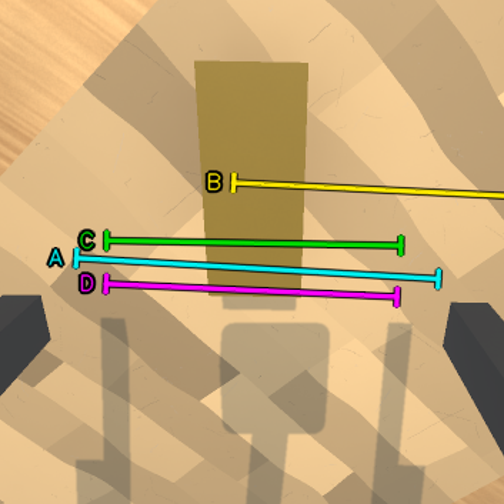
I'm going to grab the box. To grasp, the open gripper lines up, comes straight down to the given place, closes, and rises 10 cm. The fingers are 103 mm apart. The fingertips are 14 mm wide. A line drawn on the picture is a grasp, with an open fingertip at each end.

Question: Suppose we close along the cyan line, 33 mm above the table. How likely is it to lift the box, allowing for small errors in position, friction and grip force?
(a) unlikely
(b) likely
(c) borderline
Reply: a
